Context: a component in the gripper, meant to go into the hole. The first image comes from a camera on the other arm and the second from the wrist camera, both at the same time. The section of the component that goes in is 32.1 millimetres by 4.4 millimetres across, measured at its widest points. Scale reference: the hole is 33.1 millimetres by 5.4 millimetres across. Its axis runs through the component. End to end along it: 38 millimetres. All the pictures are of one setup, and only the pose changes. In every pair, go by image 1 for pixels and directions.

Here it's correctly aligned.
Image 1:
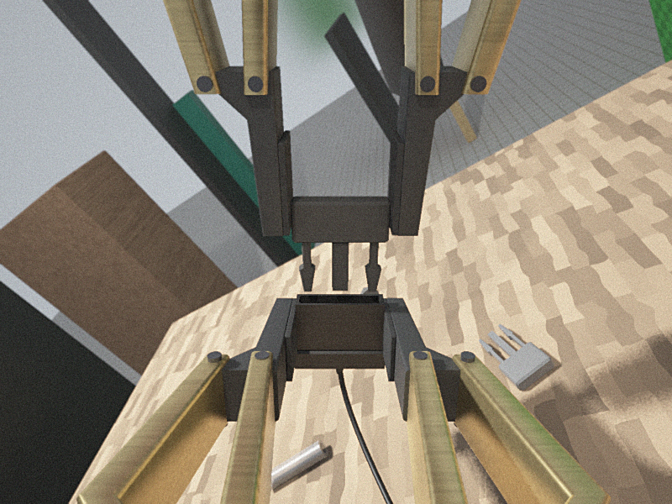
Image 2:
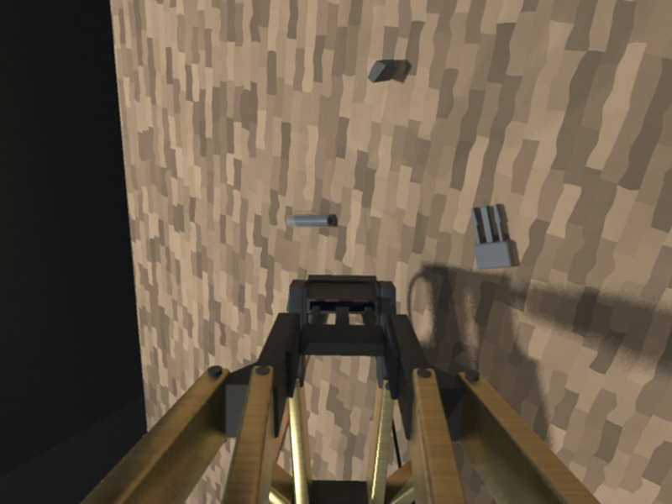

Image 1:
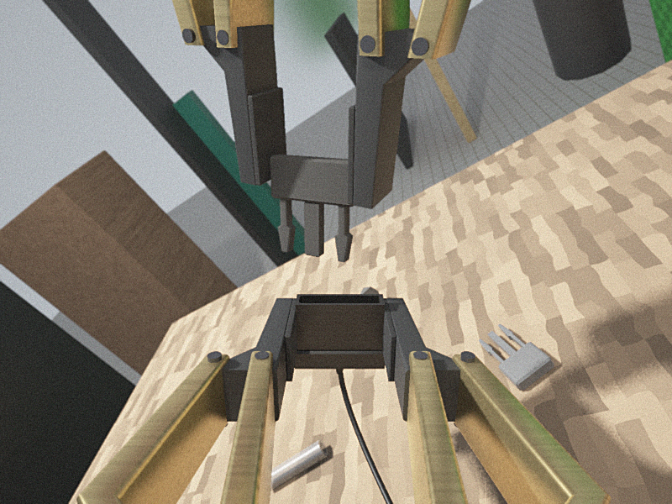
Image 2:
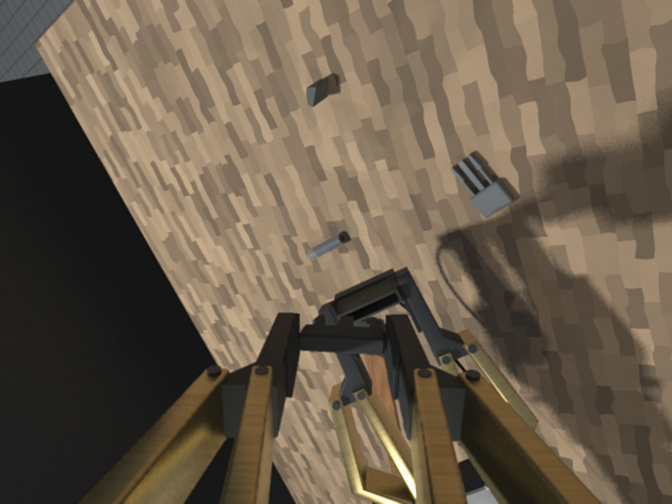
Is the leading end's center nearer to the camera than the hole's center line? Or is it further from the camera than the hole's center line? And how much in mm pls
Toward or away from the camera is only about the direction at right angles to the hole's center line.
6.4 mm further
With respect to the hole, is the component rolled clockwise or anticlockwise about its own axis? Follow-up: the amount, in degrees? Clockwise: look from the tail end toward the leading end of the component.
27 deg clockwise
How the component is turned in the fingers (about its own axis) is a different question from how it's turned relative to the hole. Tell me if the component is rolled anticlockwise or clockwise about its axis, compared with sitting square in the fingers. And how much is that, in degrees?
0 deg
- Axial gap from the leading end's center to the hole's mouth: 17.2 mm

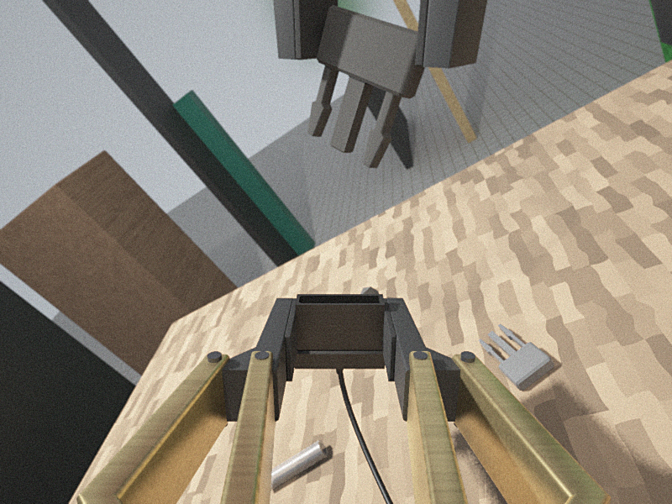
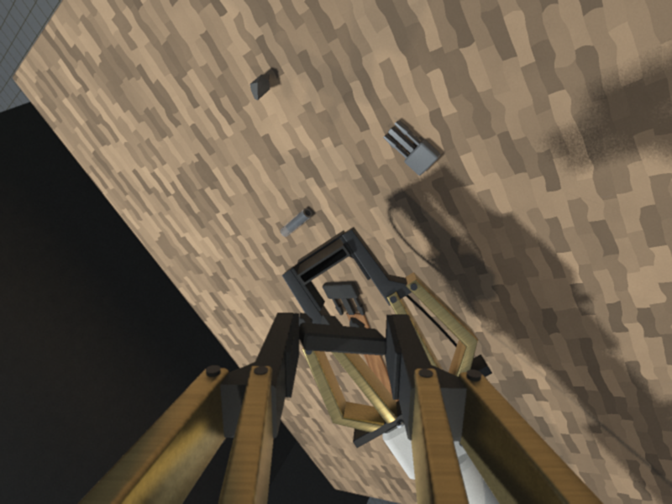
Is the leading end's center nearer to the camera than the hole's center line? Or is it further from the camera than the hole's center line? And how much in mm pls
8.5 mm nearer
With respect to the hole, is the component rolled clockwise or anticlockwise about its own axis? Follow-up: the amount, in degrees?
44 deg clockwise
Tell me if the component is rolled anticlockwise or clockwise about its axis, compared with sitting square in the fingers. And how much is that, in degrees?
8 deg clockwise
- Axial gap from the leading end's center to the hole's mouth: 63.4 mm

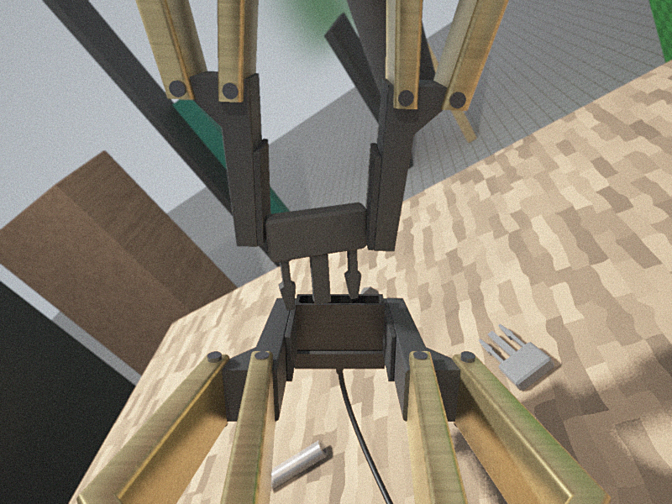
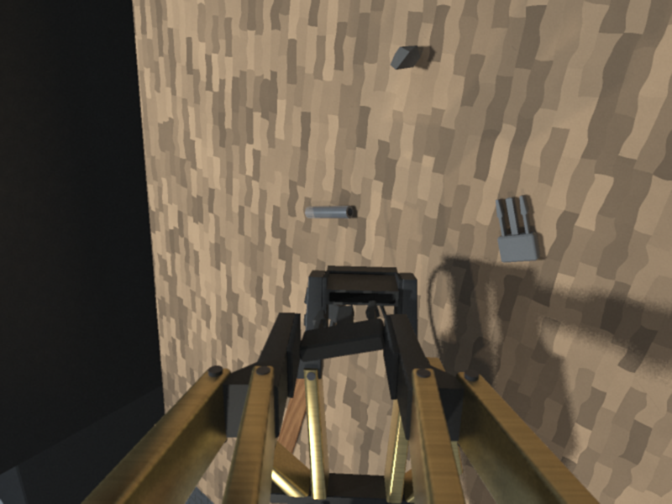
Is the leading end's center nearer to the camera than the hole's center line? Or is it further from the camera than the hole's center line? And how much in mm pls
5.1 mm nearer
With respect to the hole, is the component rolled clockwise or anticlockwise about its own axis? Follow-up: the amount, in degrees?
14 deg anticlockwise
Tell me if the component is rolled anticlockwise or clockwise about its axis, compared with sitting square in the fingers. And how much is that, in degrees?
14 deg anticlockwise
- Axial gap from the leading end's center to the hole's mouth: 2.7 mm

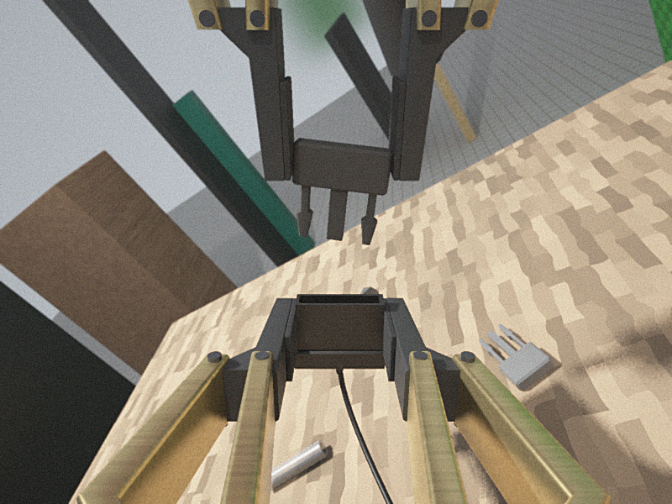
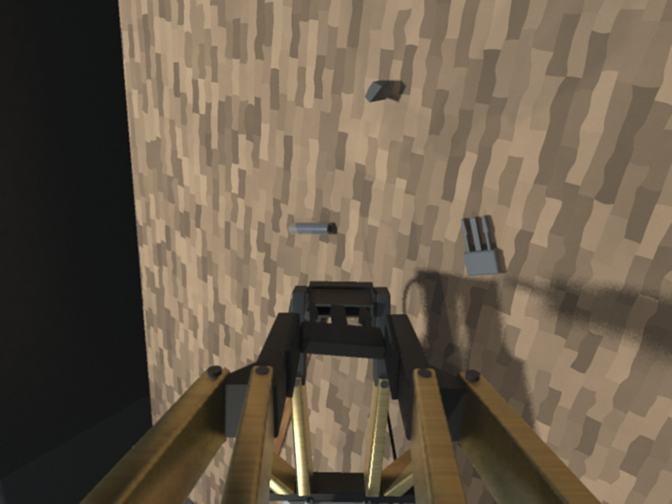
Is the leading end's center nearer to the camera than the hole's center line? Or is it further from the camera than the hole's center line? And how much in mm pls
11.3 mm further
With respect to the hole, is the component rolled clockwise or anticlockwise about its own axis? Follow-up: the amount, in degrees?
7 deg clockwise
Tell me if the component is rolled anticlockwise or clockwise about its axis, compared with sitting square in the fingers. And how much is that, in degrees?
7 deg clockwise
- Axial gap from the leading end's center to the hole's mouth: 22.1 mm

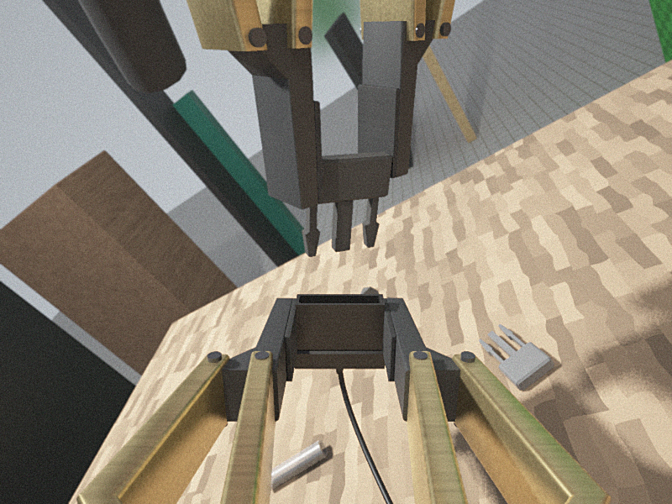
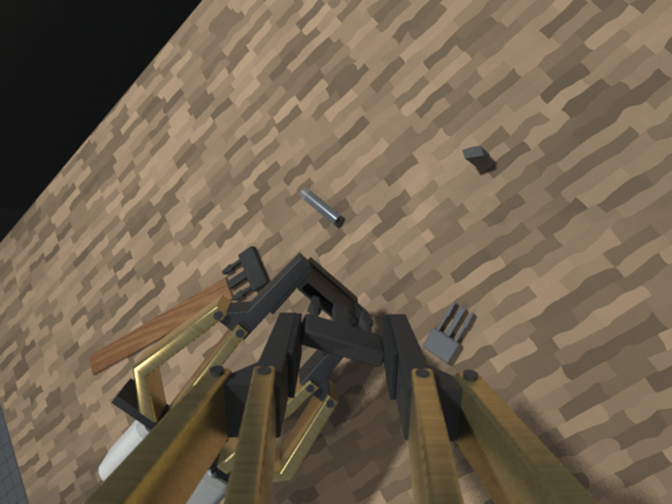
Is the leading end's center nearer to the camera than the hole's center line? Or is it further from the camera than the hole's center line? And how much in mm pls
9.1 mm further
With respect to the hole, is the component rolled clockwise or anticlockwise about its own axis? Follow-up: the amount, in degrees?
23 deg anticlockwise
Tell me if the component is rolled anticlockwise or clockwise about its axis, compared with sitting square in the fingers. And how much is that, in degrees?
19 deg clockwise
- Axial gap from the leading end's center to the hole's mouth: 18.1 mm
